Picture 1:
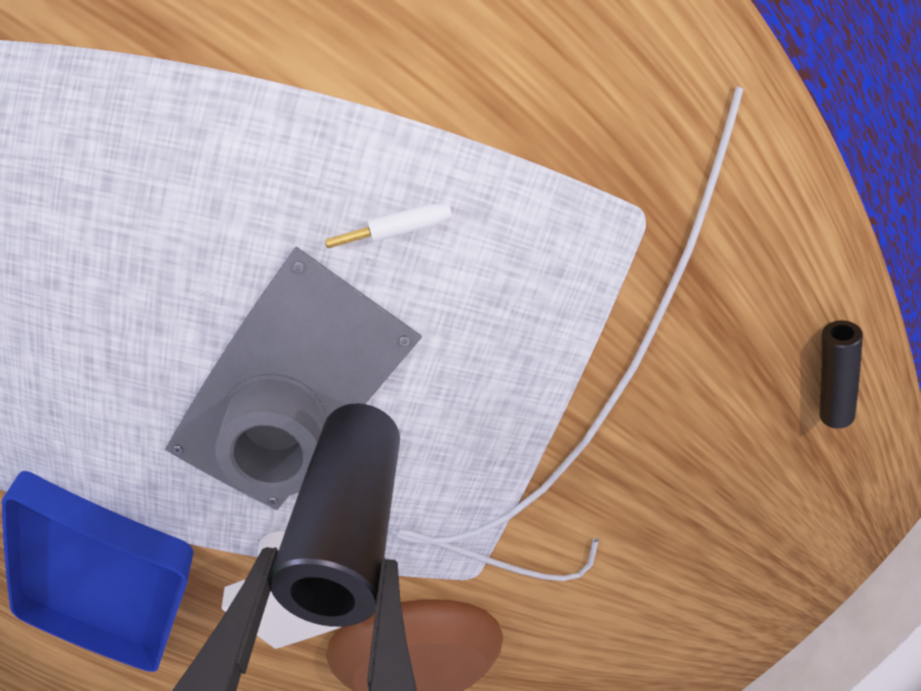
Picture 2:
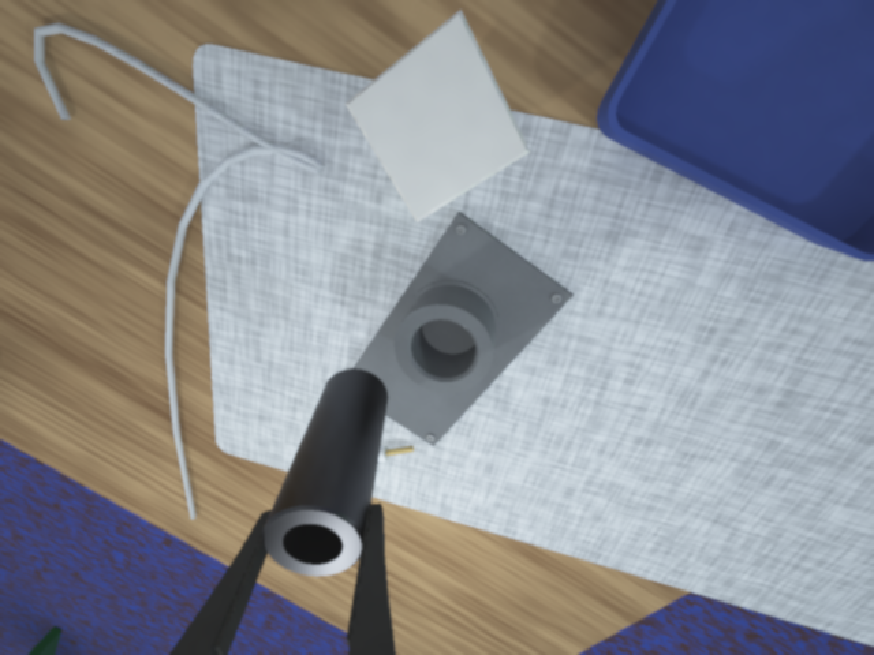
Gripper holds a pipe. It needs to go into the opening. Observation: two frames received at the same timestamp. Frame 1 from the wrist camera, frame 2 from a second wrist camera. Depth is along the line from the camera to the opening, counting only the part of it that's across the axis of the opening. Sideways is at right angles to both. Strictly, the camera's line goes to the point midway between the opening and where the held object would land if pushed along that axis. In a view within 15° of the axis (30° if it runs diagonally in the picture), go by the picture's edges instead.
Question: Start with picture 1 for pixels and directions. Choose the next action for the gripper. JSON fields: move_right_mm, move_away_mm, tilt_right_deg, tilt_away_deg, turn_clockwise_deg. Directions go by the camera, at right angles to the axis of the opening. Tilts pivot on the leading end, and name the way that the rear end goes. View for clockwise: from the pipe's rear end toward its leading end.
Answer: {"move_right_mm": -35.9, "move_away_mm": 22.5, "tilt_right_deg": 11, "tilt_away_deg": -1, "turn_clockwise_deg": 0}
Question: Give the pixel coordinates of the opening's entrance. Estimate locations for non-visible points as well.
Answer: x=267, y=457
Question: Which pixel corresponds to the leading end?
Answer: x=361, y=436
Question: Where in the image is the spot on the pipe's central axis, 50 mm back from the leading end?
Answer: x=337, y=534
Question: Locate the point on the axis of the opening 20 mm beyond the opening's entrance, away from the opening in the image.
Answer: x=262, y=489
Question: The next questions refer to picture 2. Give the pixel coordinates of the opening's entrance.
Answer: x=442, y=351
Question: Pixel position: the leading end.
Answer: x=356, y=396
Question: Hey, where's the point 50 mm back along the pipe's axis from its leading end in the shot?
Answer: x=331, y=481
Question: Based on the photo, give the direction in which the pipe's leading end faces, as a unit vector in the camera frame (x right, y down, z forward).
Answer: [-0.02, -0.41, 0.91]
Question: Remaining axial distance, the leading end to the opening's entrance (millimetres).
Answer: 12.3 mm
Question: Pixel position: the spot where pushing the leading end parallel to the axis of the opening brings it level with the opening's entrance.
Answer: x=365, y=381
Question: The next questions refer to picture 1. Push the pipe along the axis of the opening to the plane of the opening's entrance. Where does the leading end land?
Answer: x=359, y=418
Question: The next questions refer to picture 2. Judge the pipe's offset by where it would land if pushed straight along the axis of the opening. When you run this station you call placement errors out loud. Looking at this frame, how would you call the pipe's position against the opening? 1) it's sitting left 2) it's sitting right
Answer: 1
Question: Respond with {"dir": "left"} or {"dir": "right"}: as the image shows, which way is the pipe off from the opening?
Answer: {"dir": "left"}
